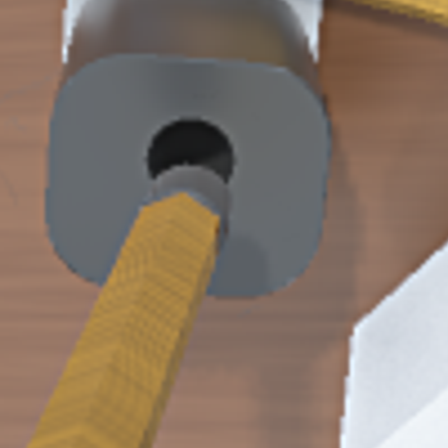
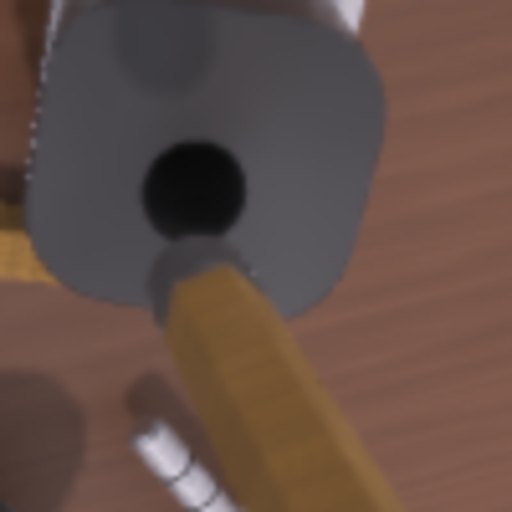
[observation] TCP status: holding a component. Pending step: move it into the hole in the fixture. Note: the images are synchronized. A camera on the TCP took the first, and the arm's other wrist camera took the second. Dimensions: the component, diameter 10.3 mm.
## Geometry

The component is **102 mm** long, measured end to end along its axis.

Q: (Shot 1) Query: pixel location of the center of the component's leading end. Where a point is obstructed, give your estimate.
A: [191, 202]
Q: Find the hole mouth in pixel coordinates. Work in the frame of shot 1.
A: [190, 160]
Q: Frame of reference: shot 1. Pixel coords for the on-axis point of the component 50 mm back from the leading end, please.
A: [114, 392]
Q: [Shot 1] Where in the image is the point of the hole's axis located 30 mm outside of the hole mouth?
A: [191, 245]
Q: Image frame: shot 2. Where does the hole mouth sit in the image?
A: [193, 193]
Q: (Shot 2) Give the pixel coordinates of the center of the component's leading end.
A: [195, 282]
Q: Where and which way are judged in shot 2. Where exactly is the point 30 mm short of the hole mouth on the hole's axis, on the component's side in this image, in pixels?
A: [202, 276]
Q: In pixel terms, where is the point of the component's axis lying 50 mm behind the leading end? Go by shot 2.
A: [315, 500]
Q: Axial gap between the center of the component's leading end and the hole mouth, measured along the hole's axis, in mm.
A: 23 mm
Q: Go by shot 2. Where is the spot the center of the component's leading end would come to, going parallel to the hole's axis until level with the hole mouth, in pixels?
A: [189, 218]
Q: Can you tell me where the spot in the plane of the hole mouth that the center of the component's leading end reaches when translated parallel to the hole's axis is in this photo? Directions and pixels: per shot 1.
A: [191, 140]
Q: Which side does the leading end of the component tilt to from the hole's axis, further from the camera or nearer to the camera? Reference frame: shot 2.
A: nearer
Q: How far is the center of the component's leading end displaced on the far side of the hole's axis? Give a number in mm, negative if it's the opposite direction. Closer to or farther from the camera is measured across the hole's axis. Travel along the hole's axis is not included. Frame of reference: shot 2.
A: 3
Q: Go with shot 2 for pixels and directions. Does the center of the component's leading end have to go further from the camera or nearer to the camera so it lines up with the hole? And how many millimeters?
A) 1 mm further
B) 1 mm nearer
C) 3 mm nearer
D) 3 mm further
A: C
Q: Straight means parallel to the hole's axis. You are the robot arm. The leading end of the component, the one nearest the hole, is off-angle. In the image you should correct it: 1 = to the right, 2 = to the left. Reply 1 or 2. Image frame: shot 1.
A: 2
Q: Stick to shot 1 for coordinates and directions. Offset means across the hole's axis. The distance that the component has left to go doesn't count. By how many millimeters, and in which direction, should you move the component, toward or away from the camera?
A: 3 mm away from the camera
